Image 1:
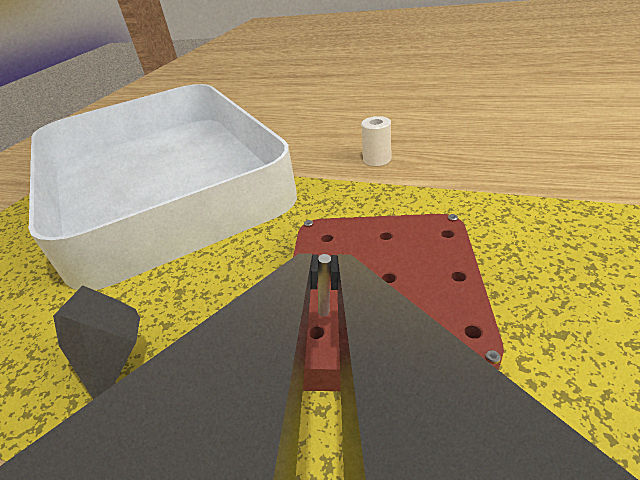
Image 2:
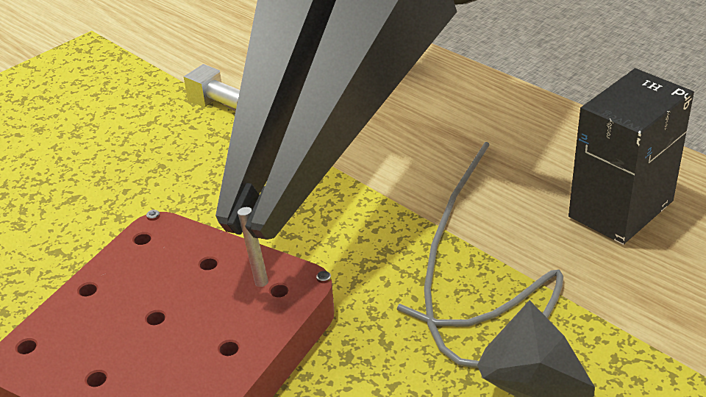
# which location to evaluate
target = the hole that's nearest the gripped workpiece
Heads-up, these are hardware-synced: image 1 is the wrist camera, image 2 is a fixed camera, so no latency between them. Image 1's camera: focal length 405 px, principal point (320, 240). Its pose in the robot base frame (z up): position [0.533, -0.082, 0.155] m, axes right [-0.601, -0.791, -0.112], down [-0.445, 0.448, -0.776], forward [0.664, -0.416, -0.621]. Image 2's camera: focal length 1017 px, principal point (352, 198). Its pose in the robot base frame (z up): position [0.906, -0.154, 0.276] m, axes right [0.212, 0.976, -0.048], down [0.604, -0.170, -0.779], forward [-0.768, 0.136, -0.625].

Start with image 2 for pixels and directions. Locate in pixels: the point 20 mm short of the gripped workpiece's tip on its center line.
(251, 238)
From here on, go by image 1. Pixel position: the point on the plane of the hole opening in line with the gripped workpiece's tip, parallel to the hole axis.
(325, 322)
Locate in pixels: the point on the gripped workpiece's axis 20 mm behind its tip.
(324, 279)
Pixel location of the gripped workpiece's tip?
(323, 311)
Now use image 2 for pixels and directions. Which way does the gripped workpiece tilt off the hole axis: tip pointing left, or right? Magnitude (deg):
4° right
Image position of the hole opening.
(279, 289)
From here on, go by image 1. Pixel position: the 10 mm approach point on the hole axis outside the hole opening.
(313, 316)
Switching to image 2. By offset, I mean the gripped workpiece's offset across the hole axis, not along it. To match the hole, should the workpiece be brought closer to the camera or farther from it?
Farther
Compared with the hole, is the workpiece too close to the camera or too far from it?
Too close
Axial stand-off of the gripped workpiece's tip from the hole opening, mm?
6.7 mm
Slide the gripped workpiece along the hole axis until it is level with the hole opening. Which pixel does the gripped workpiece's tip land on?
(263, 295)
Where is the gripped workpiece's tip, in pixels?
(261, 282)
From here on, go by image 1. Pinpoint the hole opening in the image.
(316, 331)
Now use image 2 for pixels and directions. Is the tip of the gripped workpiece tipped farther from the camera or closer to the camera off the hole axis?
Closer
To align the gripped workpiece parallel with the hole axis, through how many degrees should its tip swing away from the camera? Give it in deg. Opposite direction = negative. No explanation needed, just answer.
6
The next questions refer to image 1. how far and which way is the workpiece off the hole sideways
4.5 mm right
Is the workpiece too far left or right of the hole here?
right
